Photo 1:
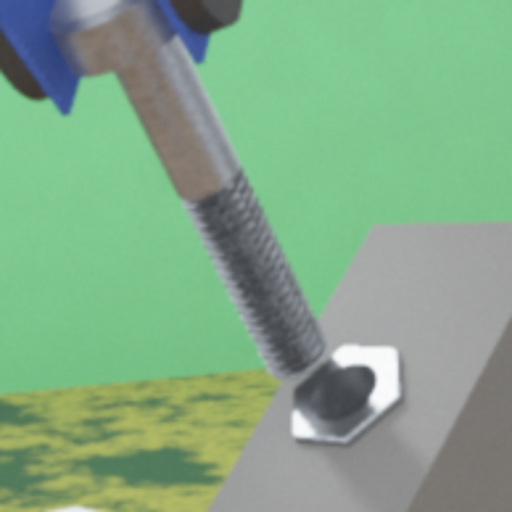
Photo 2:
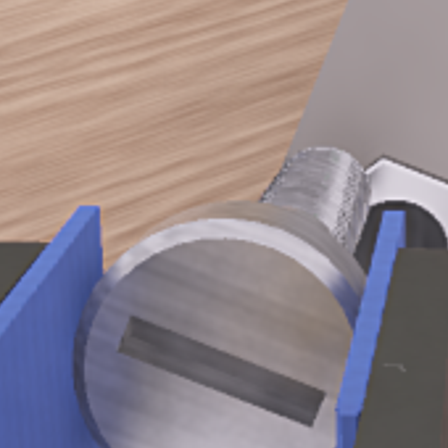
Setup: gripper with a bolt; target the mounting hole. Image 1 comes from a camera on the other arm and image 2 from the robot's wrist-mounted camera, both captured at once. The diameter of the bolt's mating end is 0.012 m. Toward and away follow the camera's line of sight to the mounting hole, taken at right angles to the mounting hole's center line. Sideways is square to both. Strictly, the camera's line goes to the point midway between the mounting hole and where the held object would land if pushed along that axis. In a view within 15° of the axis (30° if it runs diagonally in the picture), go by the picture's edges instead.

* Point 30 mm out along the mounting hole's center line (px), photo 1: (263, 269)
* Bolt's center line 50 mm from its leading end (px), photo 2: (264, 297)
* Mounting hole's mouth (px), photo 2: (396, 249)
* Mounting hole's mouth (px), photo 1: (344, 391)
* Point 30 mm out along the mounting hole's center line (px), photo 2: (370, 356)
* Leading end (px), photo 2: (323, 193)
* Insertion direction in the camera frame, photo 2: [0.00, -0.27, 0.96]
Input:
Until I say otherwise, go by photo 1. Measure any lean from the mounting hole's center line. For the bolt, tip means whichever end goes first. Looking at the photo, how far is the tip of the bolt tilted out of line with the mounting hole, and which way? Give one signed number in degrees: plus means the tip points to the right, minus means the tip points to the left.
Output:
-6°
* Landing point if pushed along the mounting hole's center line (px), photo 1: (306, 369)
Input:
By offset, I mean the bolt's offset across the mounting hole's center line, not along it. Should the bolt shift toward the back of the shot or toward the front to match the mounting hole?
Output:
Toward the front
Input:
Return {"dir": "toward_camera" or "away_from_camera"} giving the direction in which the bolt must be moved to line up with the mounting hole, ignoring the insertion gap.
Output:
{"dir": "toward_camera"}
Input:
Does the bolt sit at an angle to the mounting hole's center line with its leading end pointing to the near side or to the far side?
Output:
Near side
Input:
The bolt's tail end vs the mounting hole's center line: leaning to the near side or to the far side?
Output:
Far side
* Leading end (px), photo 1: (300, 360)
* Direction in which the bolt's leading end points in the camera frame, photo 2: [-0.03, -0.11, 0.99]
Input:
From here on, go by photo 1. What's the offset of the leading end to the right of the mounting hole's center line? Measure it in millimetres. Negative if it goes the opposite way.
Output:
-3
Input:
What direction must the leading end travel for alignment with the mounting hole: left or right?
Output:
Right
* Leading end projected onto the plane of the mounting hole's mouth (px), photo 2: (326, 186)
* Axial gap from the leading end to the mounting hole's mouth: 3 mm
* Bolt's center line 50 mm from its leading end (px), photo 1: (175, 111)
